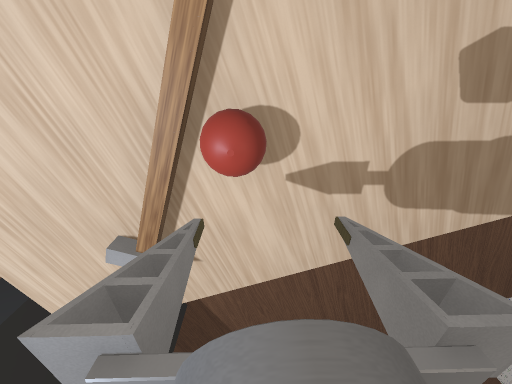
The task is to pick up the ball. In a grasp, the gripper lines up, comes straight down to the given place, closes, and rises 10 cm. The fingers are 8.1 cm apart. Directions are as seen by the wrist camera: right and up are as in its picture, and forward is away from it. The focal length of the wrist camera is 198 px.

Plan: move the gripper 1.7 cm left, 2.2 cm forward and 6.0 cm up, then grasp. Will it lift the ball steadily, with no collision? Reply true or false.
true

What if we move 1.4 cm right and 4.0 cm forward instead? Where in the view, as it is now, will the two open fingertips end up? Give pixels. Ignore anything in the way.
(233, 214) and (331, 213)

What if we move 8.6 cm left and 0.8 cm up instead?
(64, 209) and (195, 207)

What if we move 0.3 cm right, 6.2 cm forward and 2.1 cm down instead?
(224, 234) and (311, 233)

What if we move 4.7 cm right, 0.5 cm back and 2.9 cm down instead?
(281, 273) and (416, 270)
